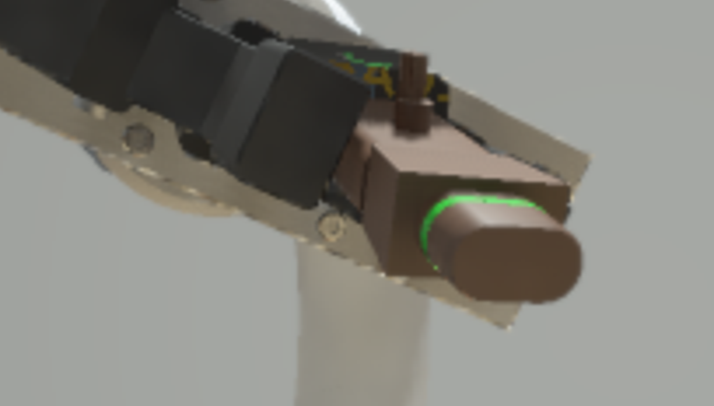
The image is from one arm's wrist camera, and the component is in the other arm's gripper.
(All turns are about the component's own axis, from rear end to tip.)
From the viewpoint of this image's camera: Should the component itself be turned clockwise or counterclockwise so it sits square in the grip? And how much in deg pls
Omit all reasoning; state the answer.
clockwise, 20 degrees
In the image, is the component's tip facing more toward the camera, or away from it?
toward
